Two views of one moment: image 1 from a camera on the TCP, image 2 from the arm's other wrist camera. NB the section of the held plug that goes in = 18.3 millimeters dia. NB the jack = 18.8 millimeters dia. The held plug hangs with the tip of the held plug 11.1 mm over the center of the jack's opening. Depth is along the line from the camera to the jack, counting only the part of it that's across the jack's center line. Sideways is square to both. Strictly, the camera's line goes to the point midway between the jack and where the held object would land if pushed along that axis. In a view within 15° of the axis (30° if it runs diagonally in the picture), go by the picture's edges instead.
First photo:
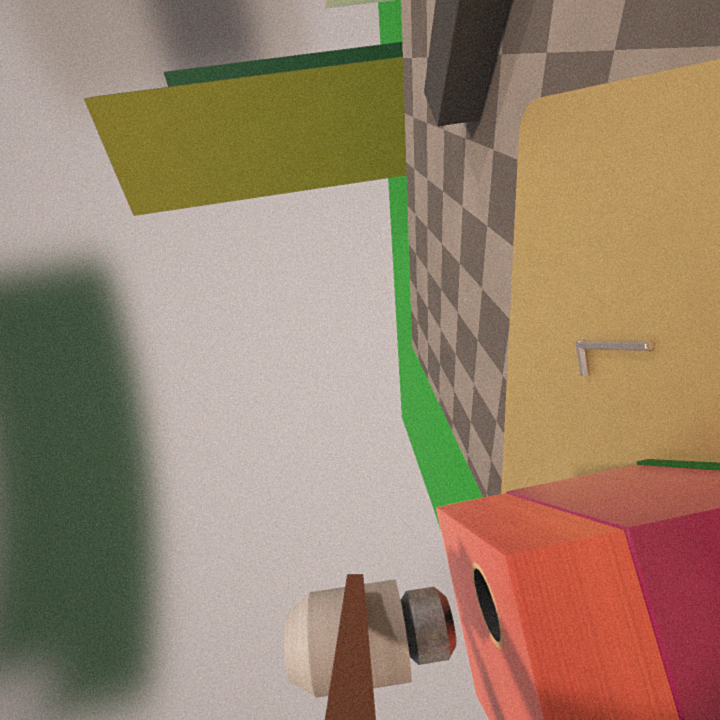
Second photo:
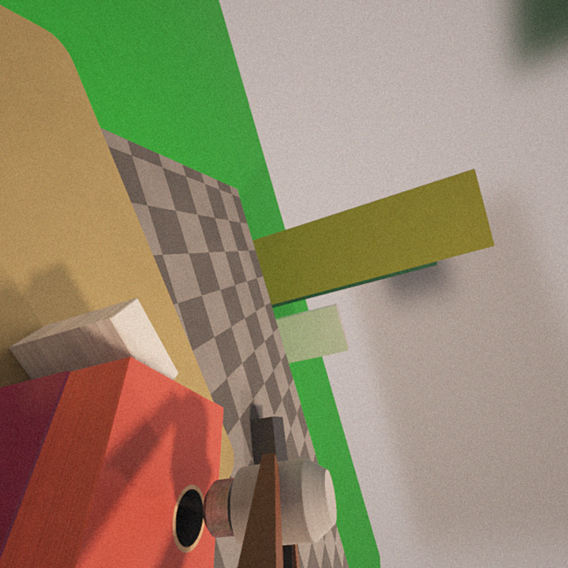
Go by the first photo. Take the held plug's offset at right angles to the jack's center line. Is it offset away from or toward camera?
Away
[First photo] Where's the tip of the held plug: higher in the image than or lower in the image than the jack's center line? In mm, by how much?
Lower, 2.0 mm
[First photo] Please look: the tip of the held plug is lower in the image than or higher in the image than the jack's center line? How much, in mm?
Lower, 2.0 mm
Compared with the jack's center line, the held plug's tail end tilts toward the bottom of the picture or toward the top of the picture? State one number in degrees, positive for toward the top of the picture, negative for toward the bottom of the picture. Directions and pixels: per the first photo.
3
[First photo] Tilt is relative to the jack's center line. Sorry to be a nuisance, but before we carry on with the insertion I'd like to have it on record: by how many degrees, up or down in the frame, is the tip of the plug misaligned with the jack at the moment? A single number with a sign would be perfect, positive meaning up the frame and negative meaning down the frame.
-3°
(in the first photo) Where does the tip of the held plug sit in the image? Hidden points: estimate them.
(449, 620)
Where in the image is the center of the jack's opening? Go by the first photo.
(486, 603)
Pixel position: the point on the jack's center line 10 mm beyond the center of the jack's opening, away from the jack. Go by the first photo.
(453, 611)
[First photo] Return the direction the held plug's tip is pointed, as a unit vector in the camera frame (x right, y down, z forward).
[0.99, -0.12, 0.05]
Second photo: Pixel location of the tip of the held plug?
(211, 508)
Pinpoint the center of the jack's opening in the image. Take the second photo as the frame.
(190, 516)
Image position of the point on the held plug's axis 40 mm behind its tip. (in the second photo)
(312, 497)
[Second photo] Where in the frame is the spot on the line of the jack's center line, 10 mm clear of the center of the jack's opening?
(212, 514)
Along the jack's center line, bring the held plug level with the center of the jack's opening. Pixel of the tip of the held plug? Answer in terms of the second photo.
(186, 510)
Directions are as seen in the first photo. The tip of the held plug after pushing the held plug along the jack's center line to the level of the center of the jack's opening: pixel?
(486, 612)
